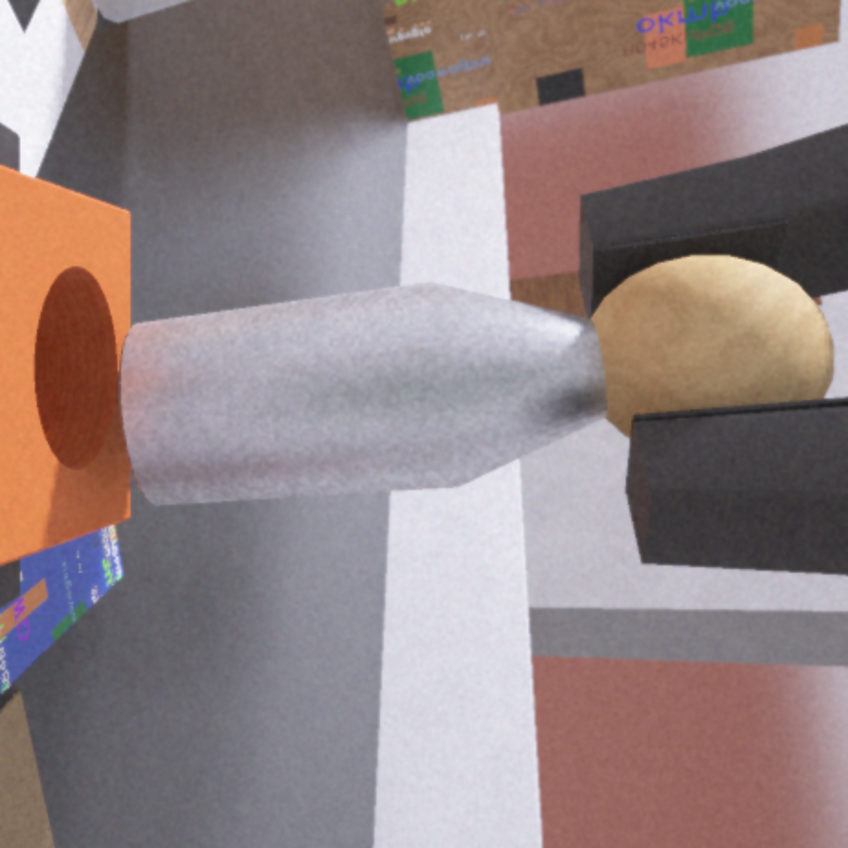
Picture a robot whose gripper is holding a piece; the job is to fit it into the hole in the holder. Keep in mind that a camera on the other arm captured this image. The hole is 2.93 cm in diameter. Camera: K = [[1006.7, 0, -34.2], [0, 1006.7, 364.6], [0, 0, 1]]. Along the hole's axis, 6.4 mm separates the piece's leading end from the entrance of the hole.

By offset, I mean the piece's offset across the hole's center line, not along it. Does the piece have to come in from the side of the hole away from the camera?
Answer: Yes

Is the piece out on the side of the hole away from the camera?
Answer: Yes

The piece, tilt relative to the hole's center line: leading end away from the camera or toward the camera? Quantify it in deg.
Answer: Toward, 4°

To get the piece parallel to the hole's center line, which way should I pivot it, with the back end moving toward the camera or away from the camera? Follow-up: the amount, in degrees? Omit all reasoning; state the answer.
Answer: Toward, 4°

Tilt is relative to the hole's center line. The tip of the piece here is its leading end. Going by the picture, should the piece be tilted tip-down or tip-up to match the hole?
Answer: tip-up

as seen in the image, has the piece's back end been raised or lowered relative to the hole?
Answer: it's been raised.
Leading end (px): [147, 413]
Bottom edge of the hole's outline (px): [78, 469]
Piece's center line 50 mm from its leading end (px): [525, 375]
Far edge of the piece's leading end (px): [170, 413]
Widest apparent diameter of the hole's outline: 203 px
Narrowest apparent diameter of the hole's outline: 83 px
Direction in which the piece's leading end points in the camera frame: [-0.89, 0.12, 0.44]
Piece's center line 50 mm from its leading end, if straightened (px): [529, 423]
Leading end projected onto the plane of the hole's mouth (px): [106, 412]
